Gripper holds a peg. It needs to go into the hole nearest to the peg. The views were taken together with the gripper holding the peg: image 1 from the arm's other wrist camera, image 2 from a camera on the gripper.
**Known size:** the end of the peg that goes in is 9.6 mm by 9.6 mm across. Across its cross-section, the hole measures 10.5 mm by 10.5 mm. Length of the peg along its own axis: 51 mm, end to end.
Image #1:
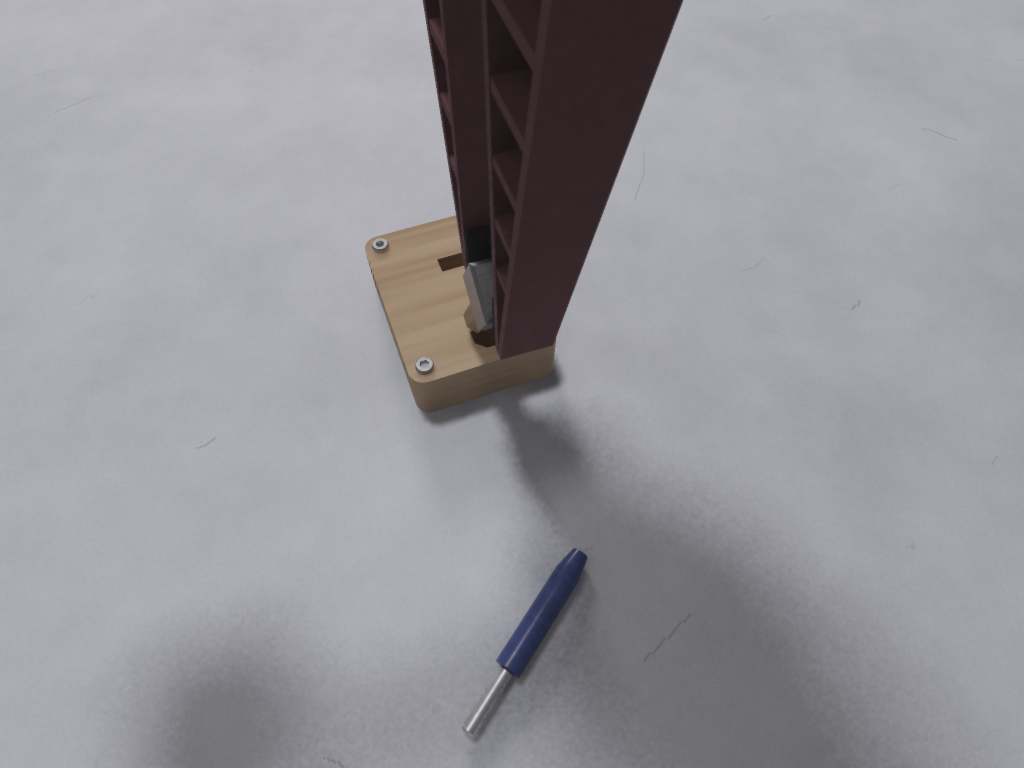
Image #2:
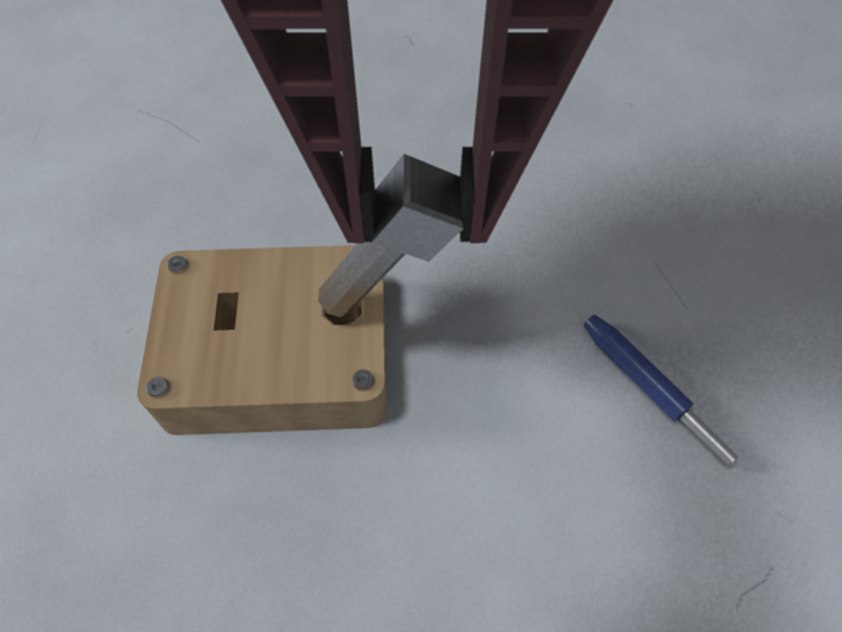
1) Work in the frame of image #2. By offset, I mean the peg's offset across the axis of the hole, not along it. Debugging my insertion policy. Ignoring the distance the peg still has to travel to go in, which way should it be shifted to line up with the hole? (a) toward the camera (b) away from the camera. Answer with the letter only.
b

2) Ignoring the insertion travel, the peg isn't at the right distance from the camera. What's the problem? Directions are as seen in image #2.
It's too close to the camera.

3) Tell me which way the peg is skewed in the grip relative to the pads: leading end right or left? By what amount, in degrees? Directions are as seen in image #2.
left, 30°

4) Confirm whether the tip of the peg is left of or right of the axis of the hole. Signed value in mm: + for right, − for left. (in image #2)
-1.6

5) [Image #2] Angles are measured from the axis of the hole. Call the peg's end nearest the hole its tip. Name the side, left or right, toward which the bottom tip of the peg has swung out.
left

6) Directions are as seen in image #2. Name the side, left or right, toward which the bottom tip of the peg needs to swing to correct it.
right
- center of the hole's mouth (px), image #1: [487, 332]
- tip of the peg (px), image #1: [479, 317]
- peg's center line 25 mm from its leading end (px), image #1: [491, 304]
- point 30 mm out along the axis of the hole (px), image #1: [485, 269]
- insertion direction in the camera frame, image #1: [0.00, 0.50, 0.86]
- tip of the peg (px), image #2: [335, 299]
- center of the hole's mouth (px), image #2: [342, 307]
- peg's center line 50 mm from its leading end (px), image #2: [433, 191]
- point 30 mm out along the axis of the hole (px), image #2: [331, 242]
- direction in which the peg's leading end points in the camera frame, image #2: [-0.50, 0.45, 0.74]
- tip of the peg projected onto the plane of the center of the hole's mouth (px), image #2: [338, 313]
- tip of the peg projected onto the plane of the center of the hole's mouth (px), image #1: [480, 330]

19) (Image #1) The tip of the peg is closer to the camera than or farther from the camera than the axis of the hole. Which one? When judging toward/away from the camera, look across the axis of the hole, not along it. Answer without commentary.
farther

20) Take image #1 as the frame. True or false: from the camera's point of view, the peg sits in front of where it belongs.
False

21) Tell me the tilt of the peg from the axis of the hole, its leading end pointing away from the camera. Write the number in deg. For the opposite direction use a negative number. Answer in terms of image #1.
29

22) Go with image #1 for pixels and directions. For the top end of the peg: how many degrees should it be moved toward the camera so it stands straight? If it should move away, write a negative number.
-29°
